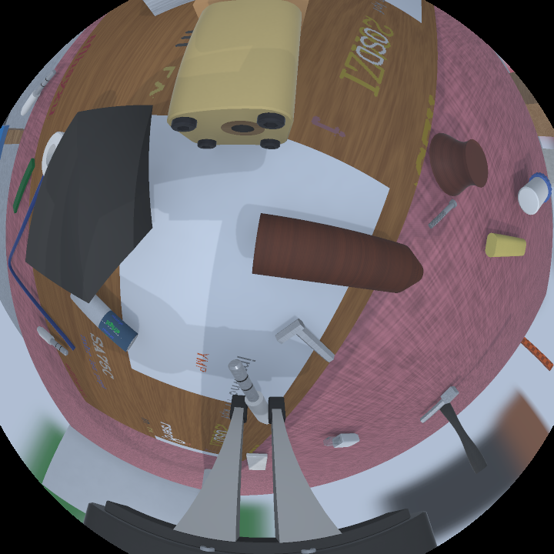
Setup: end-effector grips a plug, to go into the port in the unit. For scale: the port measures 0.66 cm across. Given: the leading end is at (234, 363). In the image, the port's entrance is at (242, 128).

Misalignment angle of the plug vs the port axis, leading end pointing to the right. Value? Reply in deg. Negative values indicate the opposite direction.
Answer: -17
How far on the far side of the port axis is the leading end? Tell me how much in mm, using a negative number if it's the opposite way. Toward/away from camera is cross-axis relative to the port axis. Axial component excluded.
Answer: 2.8
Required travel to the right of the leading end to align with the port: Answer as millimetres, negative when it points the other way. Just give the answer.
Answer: 1.5
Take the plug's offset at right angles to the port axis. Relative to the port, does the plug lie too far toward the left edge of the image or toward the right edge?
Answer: It lies too far toward the left edge.
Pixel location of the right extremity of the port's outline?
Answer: (254, 129)
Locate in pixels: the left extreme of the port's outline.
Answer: (231, 128)
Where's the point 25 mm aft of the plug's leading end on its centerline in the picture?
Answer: (251, 393)
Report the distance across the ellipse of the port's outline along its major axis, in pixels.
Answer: 23
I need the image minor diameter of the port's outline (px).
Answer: 8
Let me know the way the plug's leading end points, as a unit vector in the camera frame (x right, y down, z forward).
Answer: [-0.21, -0.89, -0.40]
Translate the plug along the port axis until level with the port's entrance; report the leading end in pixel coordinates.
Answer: (237, 131)
